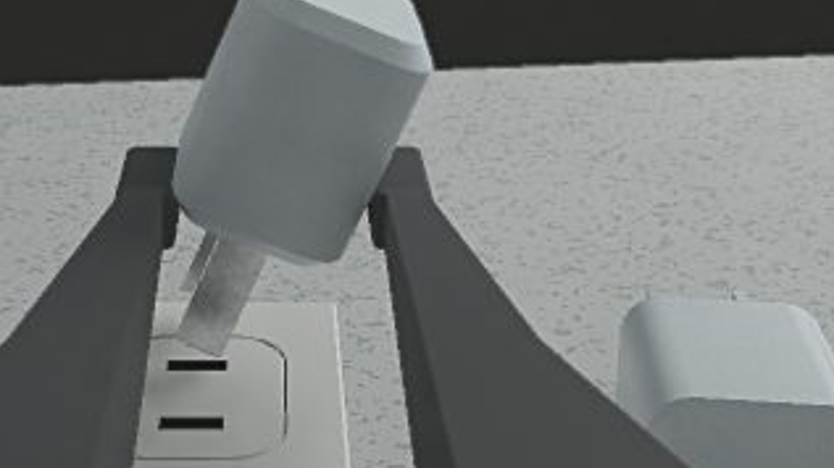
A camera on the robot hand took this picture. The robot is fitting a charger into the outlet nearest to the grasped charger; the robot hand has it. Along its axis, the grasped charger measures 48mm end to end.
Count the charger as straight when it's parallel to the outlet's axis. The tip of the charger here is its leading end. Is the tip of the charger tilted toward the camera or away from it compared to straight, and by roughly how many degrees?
Away from the camera, 2°

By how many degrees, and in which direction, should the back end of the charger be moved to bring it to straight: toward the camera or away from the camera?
2°, away from the camera

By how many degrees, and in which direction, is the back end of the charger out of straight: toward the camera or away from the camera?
2°, toward the camera

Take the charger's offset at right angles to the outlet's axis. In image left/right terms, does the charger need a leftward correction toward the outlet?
Yes

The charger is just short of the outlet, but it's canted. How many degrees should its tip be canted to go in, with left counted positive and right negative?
-23°

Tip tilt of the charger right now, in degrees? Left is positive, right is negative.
+23°

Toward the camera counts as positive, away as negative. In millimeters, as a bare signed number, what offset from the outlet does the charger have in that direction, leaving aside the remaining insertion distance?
-13.3

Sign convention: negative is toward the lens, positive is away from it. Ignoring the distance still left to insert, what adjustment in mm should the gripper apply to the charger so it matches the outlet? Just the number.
-13.3
